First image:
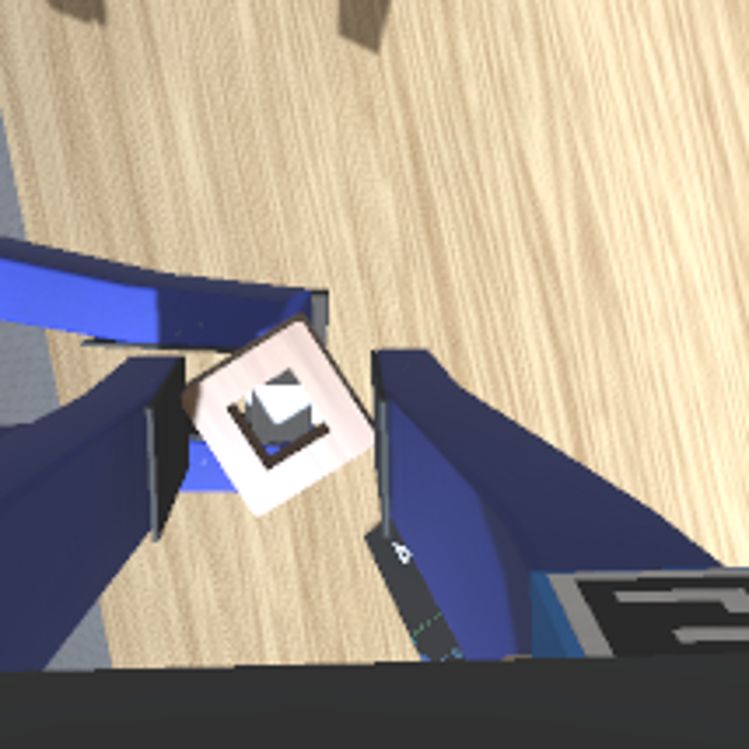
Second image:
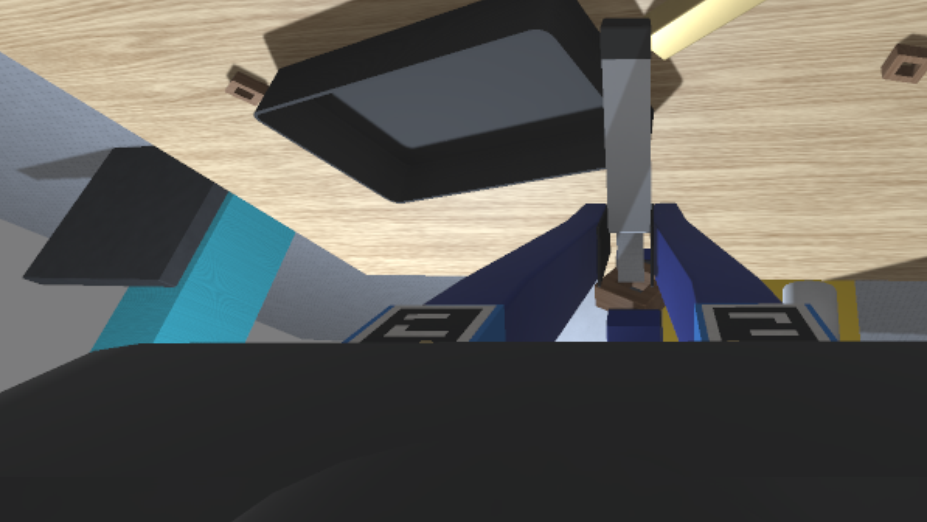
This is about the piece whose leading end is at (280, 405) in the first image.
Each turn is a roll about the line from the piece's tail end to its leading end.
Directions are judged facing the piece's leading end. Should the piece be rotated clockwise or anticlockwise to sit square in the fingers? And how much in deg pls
31° anticlockwise

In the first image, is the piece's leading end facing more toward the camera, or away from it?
Away
